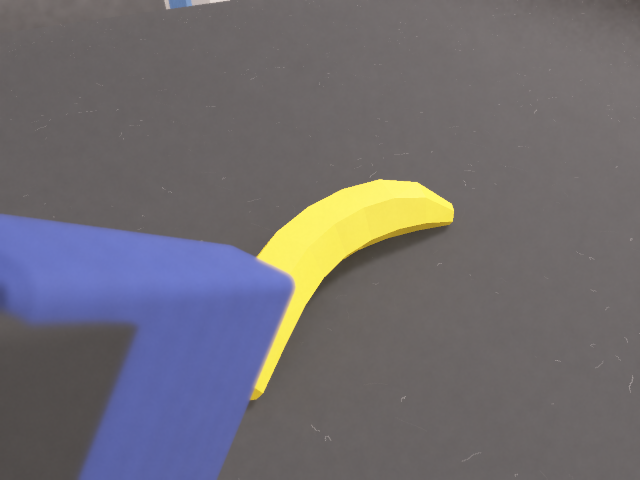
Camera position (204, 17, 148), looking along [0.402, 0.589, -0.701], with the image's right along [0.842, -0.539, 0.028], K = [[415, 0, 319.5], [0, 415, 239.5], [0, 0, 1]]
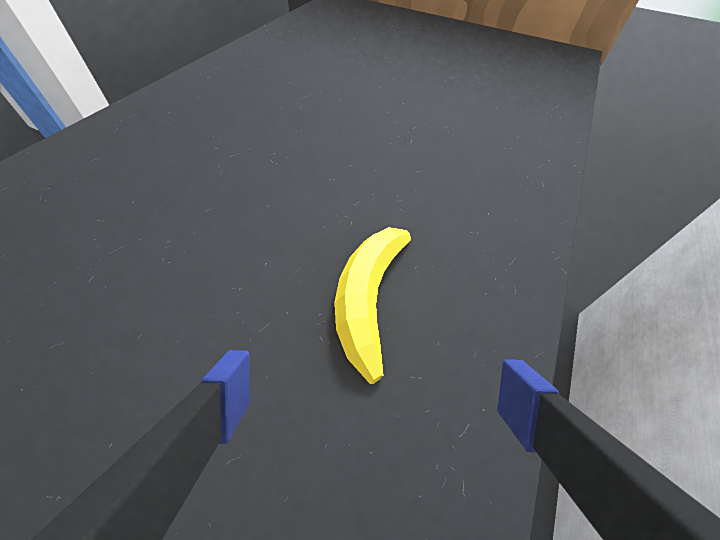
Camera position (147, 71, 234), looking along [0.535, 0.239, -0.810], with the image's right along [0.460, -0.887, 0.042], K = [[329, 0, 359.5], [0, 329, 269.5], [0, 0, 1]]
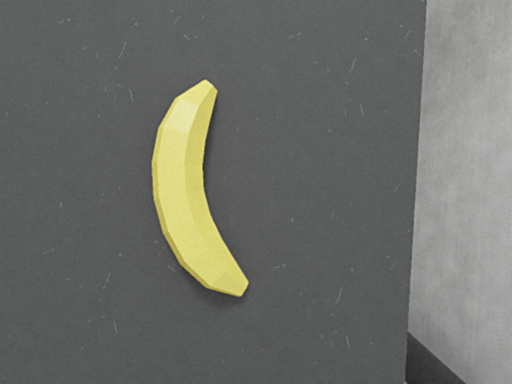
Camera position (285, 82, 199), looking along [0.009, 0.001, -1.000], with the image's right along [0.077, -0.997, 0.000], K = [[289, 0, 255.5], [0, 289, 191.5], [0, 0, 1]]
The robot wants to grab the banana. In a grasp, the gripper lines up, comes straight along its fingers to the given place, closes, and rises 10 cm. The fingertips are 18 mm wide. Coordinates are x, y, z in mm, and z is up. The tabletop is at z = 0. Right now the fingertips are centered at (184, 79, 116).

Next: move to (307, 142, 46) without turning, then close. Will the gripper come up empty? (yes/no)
yes

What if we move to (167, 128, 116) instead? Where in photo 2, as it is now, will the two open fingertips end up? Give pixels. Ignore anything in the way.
(107, 356) and (354, 364)

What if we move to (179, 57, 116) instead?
(291, 425) and (559, 432)
